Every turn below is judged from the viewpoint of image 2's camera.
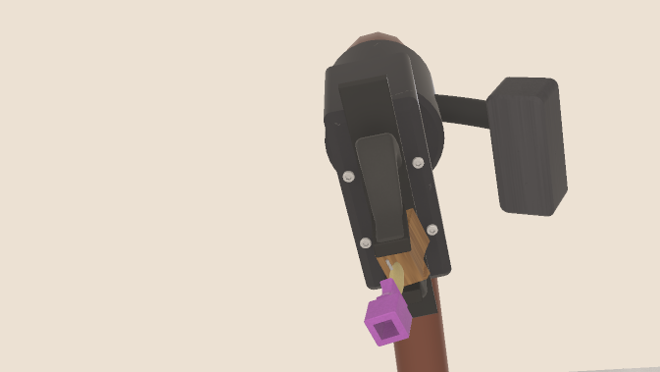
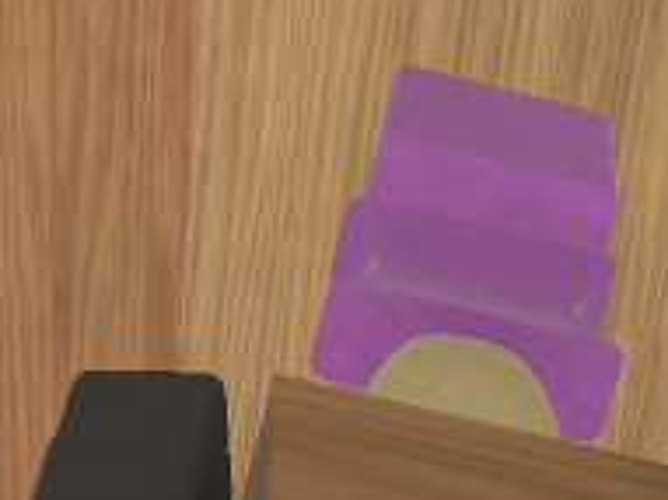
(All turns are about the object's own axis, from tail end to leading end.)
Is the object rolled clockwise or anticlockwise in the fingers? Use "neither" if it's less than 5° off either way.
clockwise
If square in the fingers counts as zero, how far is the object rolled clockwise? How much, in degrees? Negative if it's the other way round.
14
